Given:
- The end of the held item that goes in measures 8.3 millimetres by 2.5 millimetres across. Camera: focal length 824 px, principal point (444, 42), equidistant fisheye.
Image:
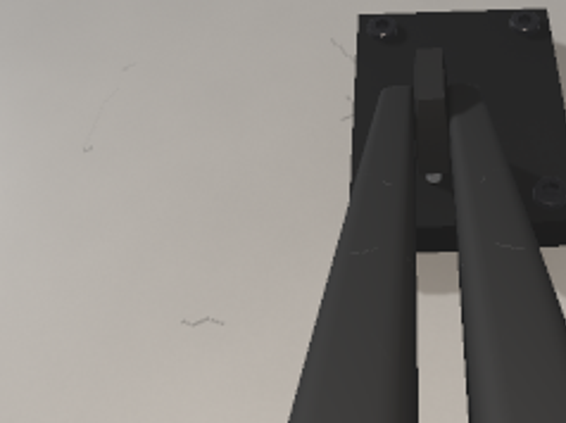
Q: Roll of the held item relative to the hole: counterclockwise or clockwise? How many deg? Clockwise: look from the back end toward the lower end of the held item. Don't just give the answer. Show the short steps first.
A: Across its lower end, its midline runs from (426, 165) to (440, 165)
Matched to the hole, that would run from (426, 165) to (440, 165)
So it's rolled about 0°
So: 0°
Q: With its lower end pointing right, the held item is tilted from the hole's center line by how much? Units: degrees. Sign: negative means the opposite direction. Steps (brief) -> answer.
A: Lower end at (433, 165)
20 mm back along its center line: (430, 93)
If it were straight, that would be at (430, 93)
The difference has a component of 0.0 px left
At about 6.01 px/mm, that's 0.0 / 6.01 = 0.0 mm
Its back end leans asin(0.0 / 20) = 0° that way
So: 0
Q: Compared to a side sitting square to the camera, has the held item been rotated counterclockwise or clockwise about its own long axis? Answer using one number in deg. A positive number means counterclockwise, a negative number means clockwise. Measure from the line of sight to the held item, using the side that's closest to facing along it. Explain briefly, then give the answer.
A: Across its lower end, its midline runs from (426, 165) to (440, 165)
Square to the camera, that would run from (426, 165) to (440, 165)
So it's rolled about 0°
So: 0
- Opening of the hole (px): (433, 165)
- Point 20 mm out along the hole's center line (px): (430, 94)
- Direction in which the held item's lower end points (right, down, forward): [0.01, 0.71, 0.71]
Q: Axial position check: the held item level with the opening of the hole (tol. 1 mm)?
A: Yes
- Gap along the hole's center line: 0.1 mm
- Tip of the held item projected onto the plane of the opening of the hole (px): (433, 165)
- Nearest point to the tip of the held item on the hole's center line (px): (433, 165)
